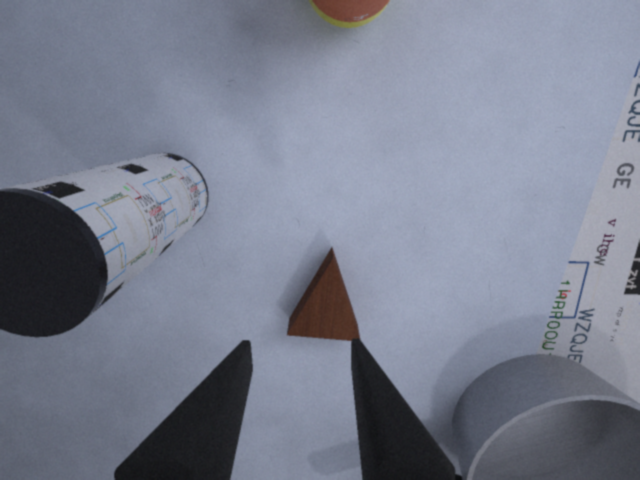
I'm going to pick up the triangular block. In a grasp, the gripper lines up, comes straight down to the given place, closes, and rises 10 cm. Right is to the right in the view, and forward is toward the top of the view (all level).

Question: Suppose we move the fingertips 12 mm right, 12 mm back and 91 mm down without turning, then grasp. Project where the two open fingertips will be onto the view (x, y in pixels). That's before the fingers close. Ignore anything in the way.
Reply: (294, 290) and (358, 289)

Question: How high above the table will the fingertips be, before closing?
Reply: 20 mm

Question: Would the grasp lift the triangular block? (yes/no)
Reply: yes
